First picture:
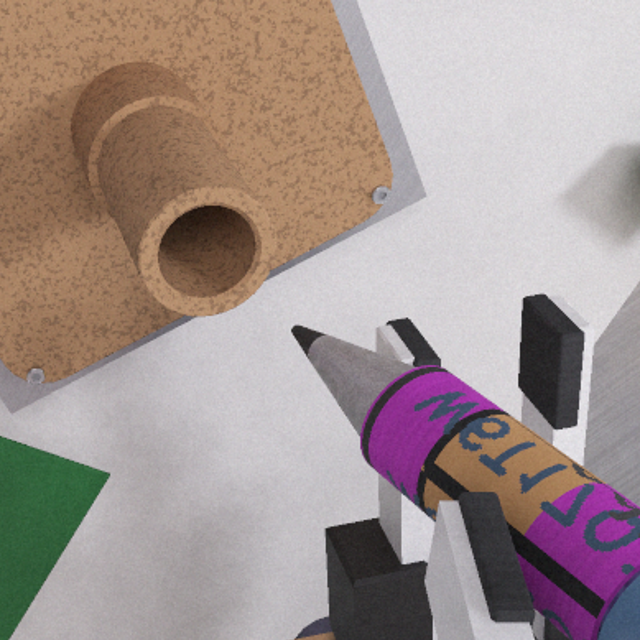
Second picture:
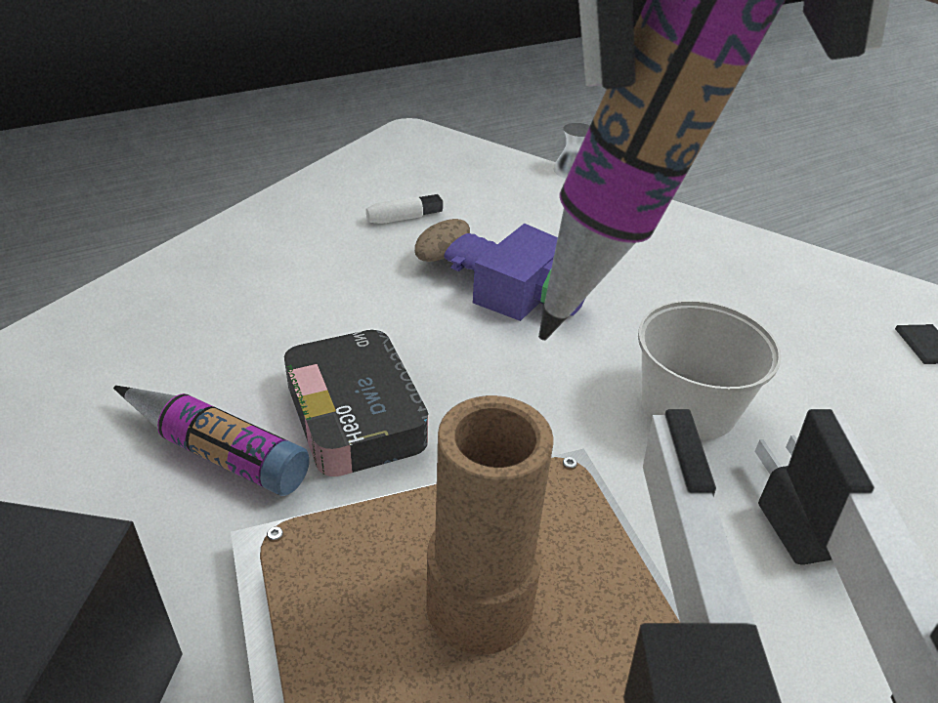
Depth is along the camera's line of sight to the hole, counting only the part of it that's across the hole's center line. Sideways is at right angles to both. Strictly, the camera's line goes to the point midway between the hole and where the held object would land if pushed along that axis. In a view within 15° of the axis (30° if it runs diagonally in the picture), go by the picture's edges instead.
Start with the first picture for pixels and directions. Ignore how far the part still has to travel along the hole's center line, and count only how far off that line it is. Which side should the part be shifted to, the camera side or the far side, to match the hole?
The camera side, 4.2 mm.

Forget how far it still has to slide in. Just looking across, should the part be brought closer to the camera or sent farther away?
closer

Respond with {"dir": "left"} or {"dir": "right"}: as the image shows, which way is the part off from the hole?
{"dir": "right"}

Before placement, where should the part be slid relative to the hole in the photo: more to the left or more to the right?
It should be slid more to the left.

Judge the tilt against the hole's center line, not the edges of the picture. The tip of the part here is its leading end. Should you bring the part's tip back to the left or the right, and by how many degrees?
The right, 14°

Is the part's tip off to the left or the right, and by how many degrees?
The left, 14°

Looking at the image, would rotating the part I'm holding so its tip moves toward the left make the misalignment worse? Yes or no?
Yes
